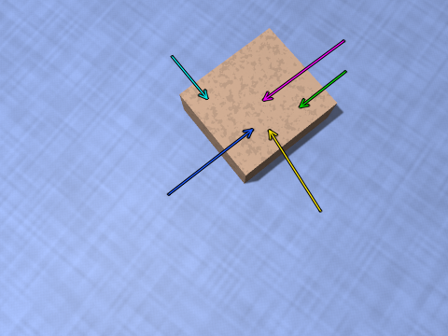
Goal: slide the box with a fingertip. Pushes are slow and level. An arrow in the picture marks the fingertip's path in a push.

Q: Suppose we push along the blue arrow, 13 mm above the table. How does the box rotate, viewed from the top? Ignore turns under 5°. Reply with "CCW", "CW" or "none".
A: CCW
